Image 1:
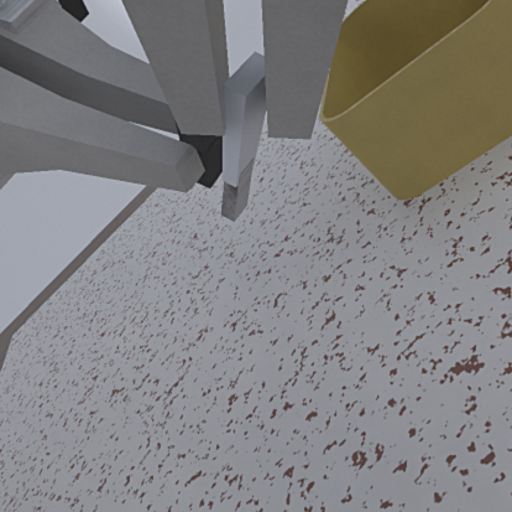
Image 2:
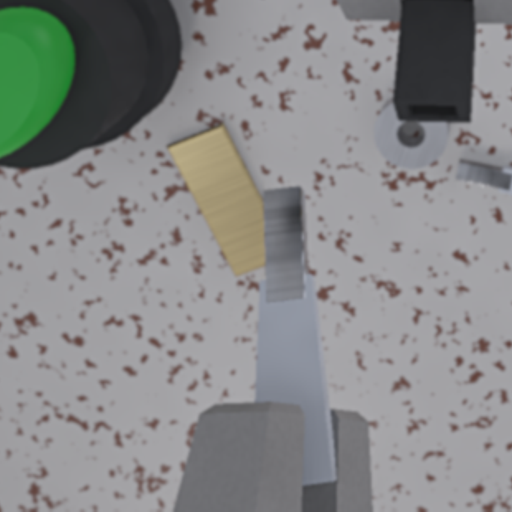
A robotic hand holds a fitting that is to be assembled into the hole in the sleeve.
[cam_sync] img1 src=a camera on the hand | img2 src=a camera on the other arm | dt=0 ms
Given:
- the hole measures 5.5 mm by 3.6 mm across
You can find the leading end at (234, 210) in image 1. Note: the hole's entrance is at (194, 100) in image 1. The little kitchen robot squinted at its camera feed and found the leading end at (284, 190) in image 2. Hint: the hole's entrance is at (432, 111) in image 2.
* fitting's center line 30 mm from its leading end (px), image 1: (246, 104)
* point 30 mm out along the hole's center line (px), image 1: (175, 1)
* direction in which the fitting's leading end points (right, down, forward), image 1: [-0.14, 0.64, 0.75]
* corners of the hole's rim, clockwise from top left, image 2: (407, 105), (455, 106), (457, 118), (410, 116)
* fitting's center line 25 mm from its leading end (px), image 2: (291, 381)
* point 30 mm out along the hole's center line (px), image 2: (413, 384)
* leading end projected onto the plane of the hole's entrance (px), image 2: (287, 169)
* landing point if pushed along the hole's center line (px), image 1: (235, 217)
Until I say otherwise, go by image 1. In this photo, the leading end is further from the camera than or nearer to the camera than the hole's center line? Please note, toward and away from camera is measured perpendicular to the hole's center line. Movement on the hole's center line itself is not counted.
nearer
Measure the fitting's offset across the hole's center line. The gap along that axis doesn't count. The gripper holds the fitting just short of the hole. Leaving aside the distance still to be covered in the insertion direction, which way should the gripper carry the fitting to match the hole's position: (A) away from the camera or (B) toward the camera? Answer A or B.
A
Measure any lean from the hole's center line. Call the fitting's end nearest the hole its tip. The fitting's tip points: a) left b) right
a
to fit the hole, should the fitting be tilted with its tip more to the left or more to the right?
right
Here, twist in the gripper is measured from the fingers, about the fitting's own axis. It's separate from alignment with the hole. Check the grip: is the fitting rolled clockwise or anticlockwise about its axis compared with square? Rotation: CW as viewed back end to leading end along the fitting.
clockwise
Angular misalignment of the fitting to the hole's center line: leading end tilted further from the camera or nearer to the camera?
nearer
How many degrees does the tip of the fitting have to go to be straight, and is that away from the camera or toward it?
3.9°, away from the camera
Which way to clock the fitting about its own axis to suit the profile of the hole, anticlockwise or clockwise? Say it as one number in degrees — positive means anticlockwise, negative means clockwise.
1.2
